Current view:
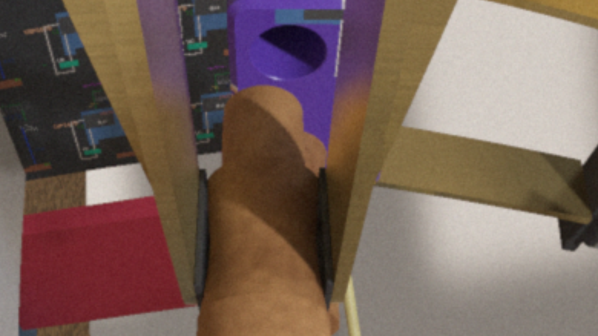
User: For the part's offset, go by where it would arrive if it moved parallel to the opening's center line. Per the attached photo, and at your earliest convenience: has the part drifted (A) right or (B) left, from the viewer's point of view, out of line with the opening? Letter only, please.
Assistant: B
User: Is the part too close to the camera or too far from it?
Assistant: Too far
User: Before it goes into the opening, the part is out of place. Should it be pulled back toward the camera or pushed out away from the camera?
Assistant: Pulled back
